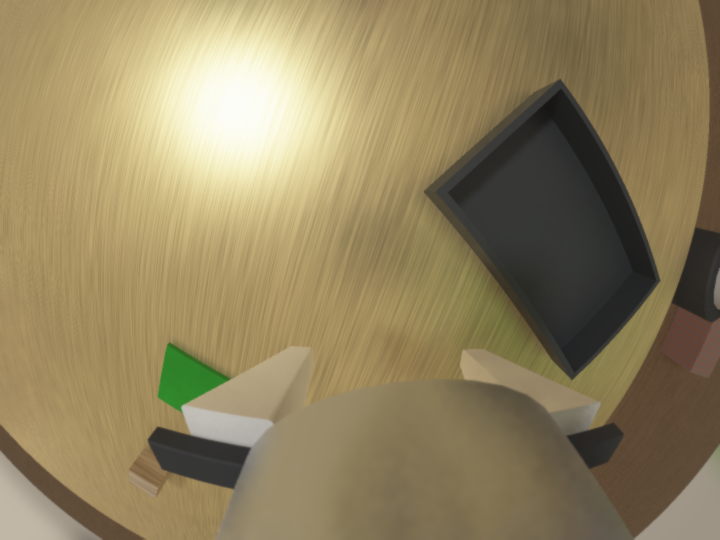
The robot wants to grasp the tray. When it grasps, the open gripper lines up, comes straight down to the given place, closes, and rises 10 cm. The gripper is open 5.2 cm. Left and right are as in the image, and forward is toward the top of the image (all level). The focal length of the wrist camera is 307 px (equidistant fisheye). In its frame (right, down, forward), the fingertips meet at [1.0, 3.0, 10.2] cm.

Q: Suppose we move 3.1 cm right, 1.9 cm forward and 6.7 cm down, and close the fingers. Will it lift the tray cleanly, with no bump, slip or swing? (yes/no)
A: no

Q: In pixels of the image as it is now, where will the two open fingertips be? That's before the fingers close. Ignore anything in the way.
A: [389, 259] and [481, 262]

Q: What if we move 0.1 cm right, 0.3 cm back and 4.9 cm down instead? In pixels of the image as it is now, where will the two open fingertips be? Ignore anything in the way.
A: [330, 310] and [433, 312]

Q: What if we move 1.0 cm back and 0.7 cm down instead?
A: [317, 368] and [452, 369]
